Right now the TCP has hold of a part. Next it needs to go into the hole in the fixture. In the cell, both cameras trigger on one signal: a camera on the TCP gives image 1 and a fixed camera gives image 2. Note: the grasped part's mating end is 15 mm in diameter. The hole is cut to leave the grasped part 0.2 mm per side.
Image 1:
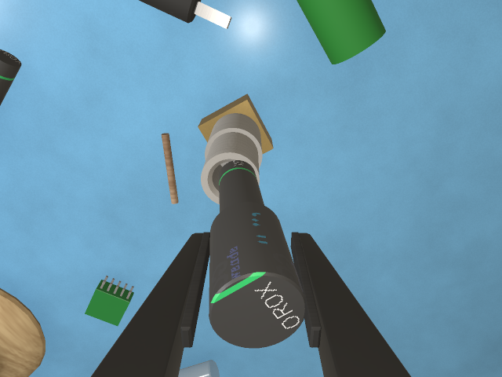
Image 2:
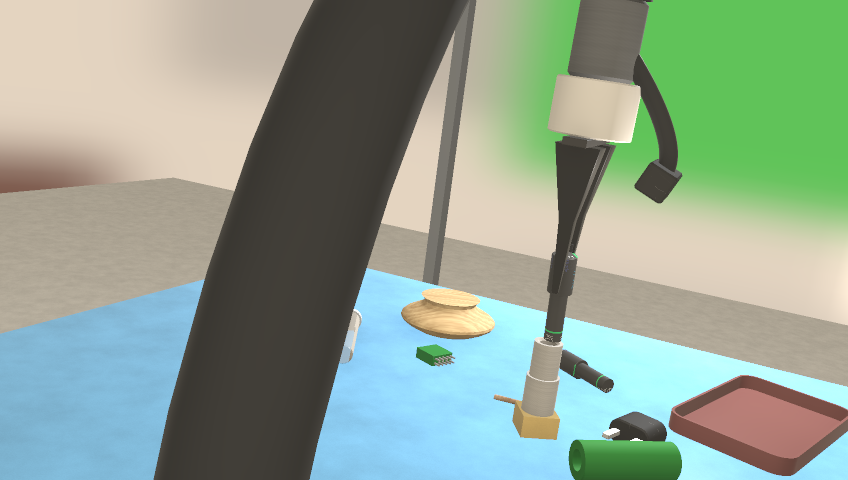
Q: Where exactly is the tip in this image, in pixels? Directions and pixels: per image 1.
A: (237, 177)
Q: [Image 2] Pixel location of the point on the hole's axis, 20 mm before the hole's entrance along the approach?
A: (552, 319)
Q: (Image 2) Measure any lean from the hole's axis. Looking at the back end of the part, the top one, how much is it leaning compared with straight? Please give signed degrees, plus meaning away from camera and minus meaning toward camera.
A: -5°
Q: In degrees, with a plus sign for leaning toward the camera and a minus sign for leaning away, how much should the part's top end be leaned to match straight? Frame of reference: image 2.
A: -5°
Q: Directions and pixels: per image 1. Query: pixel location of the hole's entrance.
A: (230, 180)
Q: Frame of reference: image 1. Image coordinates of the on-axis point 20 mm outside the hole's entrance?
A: (227, 201)
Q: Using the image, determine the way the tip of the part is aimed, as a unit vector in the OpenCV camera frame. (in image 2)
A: [-0.09, 0.95, 0.30]
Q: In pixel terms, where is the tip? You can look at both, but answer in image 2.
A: (552, 338)
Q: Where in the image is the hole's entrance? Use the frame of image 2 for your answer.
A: (548, 341)
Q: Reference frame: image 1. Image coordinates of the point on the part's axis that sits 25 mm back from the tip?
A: (241, 206)
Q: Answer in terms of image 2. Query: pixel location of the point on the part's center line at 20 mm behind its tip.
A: (555, 316)
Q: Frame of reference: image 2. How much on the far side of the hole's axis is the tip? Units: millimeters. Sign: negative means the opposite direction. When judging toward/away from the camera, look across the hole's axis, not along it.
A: -4
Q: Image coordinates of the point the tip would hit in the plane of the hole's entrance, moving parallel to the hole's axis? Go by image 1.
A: (237, 173)
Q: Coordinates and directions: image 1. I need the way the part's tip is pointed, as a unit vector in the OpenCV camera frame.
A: [-0.10, -0.41, 0.91]
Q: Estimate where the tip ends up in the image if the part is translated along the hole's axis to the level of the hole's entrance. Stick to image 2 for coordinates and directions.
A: (551, 343)
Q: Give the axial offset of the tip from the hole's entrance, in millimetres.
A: 4 mm
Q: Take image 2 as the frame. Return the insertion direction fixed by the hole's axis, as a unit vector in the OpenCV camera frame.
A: [-0.12, 0.97, 0.22]
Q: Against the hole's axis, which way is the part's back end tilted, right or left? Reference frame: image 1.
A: Right
